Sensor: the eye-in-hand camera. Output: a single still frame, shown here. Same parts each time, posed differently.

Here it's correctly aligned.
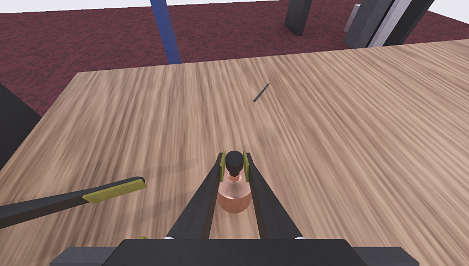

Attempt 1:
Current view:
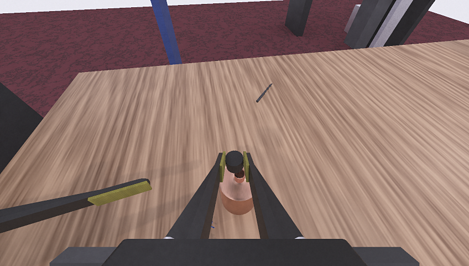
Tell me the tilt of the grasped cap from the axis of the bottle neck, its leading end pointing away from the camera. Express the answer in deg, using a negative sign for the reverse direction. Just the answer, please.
-1
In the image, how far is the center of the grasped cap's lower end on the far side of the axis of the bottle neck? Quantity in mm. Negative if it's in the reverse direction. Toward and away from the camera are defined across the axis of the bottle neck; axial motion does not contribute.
1.8
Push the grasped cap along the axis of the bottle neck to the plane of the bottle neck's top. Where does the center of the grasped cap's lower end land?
[234, 171]

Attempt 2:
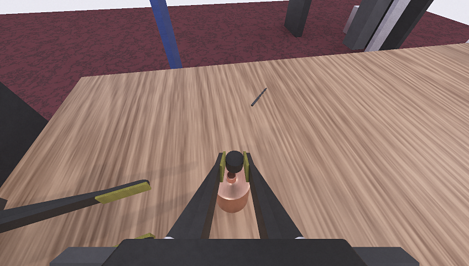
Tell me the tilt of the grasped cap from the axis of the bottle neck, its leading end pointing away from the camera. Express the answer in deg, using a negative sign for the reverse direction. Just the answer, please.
0
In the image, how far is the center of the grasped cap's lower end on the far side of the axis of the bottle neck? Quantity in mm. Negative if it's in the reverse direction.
-4.5
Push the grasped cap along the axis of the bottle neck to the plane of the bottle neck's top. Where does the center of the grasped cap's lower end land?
[234, 178]

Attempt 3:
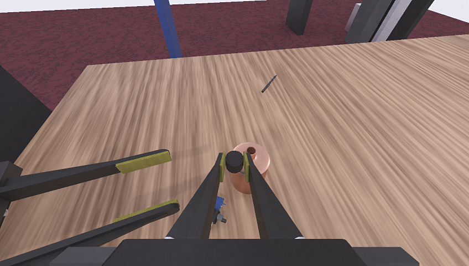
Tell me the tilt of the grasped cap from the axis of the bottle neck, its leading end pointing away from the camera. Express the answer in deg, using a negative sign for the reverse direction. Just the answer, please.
0
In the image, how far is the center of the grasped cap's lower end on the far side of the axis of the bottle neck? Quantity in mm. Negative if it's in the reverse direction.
-22.3
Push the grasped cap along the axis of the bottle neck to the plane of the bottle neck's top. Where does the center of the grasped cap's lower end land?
[234, 168]
